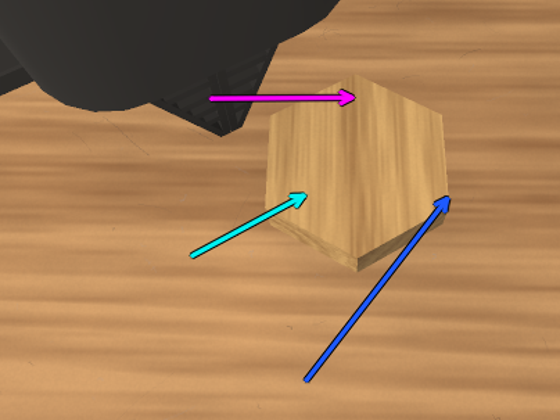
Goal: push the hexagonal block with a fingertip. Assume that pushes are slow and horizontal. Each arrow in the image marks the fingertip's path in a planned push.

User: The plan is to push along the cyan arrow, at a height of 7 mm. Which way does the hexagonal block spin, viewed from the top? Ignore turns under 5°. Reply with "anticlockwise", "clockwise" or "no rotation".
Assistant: no rotation
